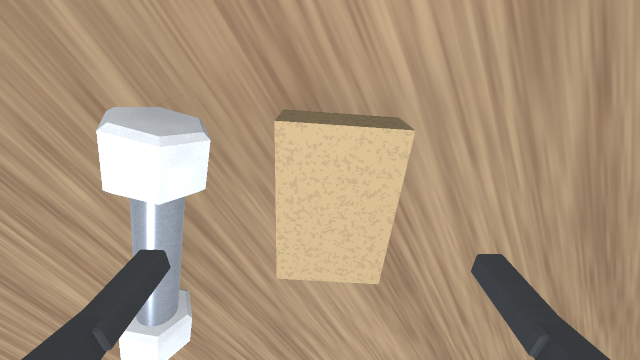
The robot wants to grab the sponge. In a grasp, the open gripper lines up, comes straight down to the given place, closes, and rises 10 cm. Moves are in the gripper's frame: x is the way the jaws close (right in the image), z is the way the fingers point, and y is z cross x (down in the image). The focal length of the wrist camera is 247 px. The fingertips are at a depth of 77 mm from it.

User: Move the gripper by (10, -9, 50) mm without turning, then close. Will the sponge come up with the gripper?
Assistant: Yes

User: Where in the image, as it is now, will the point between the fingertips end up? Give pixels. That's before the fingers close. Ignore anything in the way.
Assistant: (342, 170)

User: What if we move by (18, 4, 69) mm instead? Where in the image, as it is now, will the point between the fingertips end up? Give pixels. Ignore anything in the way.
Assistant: (352, 177)

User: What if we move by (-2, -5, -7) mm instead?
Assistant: (312, 265)

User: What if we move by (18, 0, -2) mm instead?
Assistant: (379, 265)

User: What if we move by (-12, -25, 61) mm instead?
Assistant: (296, 131)
